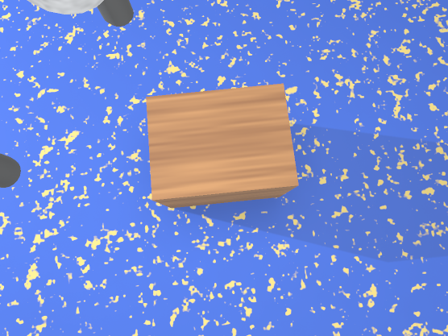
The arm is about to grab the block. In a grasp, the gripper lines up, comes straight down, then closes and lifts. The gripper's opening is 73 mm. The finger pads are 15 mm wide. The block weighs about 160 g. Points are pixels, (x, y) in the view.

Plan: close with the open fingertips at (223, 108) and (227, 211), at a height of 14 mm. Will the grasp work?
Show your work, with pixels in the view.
Way in: clear.
The fingers overlap it by 45 mm from their tips.
Width at the pads: 58 mm
Once gripped, the pads press on it head-on.
Weight: about 160 g
Center of mass: (220, 153), 3 mm horizontally from the middle of where it's gripped
The pads can hold that.
Answer: Yes
